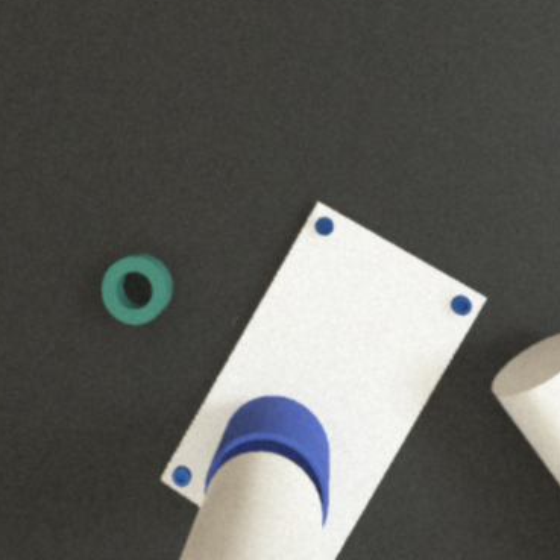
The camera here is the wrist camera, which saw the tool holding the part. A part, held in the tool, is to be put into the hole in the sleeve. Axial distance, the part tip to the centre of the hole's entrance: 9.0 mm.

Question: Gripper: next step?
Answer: It's lined up and straight, so slide it straight in.
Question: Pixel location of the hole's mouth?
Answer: (265, 496)
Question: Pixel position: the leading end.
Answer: (262, 511)
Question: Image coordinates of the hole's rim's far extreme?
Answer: (254, 552)
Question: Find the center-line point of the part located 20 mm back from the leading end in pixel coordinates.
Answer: (254, 550)
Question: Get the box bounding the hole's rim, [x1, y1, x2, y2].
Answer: [210, 439, 322, 555]
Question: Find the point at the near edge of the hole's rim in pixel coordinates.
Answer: (277, 441)
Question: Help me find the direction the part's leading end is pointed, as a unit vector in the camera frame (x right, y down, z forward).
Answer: [0.17, 0.05, 0.98]
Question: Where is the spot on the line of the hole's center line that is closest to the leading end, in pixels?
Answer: (262, 511)
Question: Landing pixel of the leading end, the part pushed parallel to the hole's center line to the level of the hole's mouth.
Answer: (265, 496)
